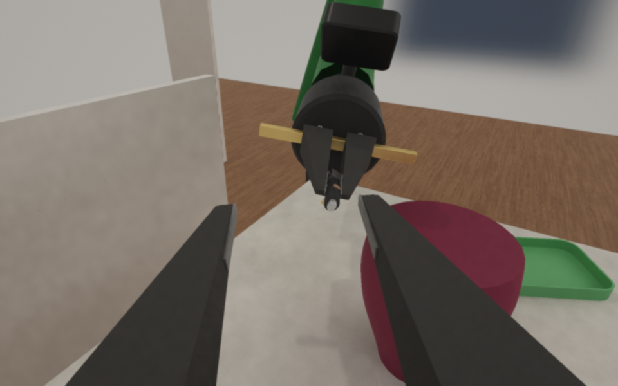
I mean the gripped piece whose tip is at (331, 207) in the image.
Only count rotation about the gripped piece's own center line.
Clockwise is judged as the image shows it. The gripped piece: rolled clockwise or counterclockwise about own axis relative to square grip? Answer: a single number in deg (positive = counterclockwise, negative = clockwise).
-25
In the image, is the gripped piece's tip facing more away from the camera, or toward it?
Toward
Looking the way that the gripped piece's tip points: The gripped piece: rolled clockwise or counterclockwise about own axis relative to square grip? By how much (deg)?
Counterclockwise, 25 degrees
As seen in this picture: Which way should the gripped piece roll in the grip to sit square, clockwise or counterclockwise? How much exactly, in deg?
Counterclockwise, 25 degrees
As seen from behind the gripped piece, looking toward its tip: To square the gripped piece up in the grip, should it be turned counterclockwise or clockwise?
Clockwise
